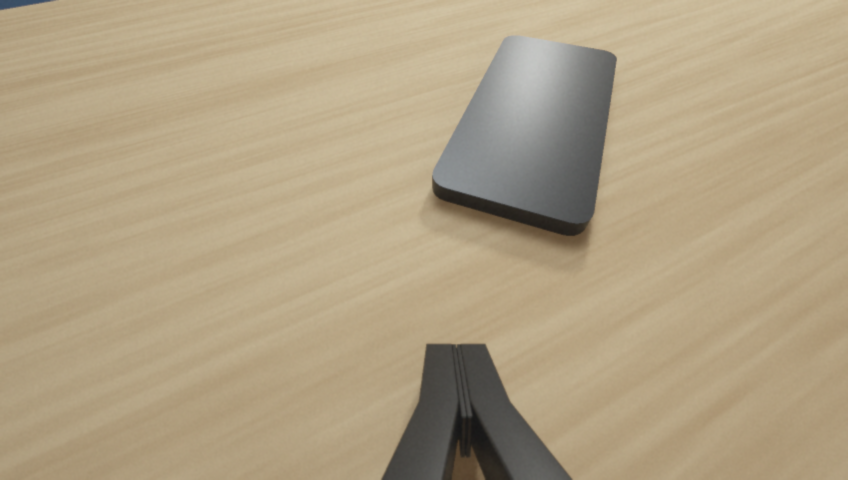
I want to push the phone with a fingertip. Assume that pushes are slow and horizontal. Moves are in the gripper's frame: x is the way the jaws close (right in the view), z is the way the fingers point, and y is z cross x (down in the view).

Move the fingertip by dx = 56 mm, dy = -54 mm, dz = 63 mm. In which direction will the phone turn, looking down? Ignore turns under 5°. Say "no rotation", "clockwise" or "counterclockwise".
counterclockwise

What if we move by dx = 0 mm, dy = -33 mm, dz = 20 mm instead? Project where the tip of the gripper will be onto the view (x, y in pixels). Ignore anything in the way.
[453, 254]

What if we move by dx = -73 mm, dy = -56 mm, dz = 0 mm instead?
[225, 201]

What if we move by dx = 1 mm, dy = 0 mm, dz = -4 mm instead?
[459, 365]

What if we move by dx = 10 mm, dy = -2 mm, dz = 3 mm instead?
[482, 349]

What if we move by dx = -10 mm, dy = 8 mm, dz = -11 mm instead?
[428, 402]
